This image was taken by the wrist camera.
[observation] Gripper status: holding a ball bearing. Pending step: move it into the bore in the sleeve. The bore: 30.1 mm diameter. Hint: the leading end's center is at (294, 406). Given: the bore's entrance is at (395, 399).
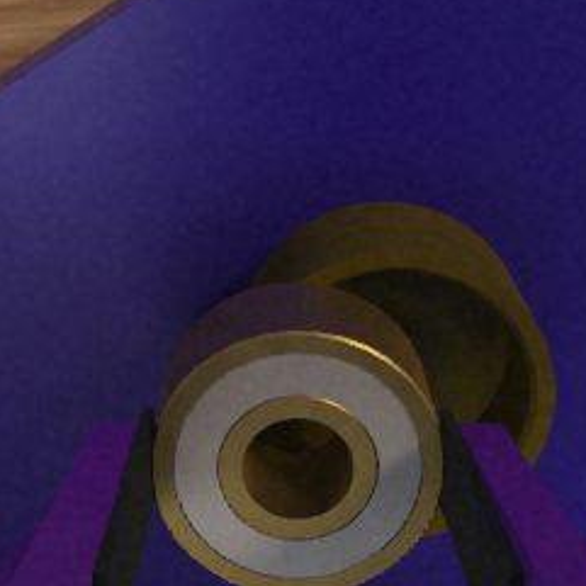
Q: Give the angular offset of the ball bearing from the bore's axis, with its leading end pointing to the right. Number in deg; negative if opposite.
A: 0
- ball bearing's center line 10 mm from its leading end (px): (297, 464)
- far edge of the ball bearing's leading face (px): (311, 523)
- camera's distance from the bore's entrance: 11.7 cm
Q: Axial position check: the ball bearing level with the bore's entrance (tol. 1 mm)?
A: yes
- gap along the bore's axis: 0.2 mm
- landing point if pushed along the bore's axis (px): (294, 405)
